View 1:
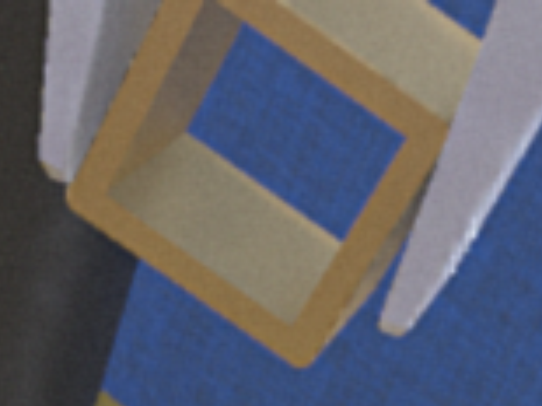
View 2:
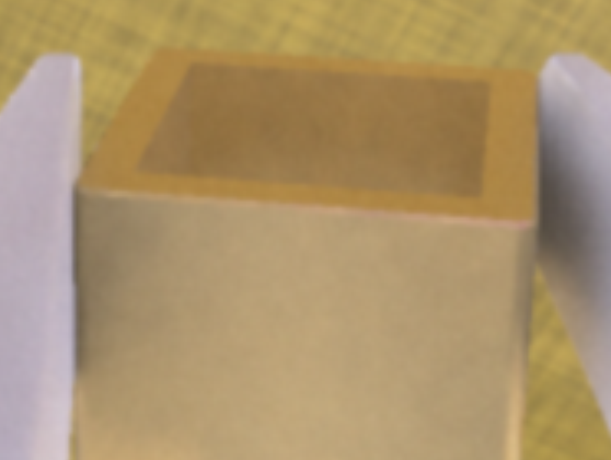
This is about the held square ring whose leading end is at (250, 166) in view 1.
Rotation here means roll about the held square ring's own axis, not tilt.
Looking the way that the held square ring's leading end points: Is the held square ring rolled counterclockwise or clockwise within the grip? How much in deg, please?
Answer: Counterclockwise, 11.4°
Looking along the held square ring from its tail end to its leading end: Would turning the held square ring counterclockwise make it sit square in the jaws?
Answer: No
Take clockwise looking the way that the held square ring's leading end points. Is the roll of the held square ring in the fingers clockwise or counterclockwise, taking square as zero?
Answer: Counterclockwise
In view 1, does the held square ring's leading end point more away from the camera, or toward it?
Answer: Toward
